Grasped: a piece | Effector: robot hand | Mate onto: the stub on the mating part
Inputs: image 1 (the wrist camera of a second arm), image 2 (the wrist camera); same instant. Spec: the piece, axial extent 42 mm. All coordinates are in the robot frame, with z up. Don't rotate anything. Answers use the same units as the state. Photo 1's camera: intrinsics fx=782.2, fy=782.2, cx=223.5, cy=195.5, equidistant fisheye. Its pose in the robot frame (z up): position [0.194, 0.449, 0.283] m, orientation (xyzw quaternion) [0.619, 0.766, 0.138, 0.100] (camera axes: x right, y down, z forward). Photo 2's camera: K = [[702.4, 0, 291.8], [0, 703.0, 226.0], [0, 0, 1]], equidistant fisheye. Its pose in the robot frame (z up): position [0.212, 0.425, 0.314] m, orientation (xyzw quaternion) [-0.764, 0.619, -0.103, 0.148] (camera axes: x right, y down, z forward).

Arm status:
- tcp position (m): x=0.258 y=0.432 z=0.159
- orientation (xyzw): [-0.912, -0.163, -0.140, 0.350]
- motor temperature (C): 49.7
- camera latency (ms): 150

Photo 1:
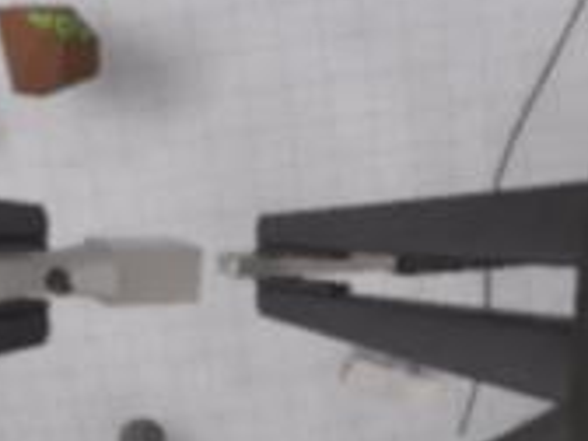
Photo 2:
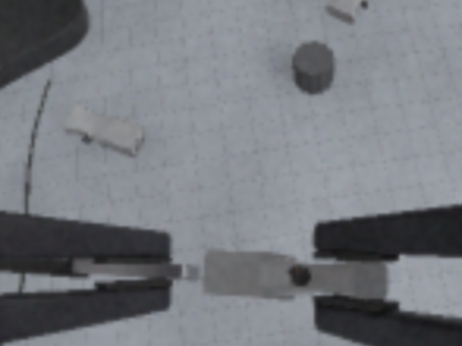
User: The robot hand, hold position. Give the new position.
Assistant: x=0.258 y=0.432 z=0.159
